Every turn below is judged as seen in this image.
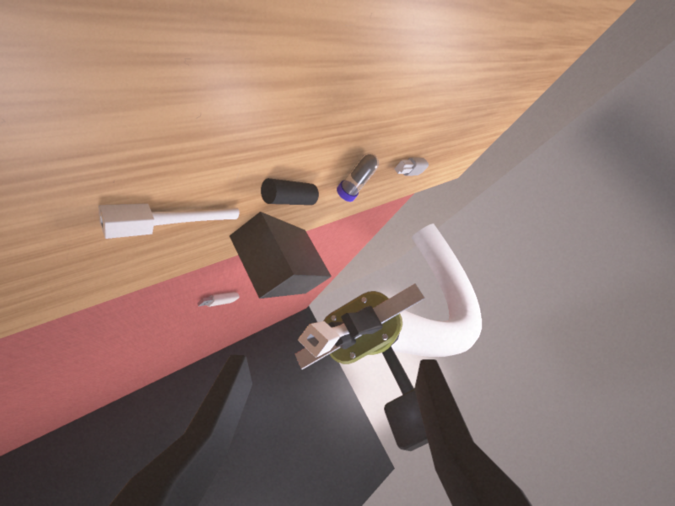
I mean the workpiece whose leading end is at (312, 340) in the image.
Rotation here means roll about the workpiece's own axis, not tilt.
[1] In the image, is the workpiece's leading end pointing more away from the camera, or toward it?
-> toward
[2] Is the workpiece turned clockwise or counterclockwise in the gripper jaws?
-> counterclockwise
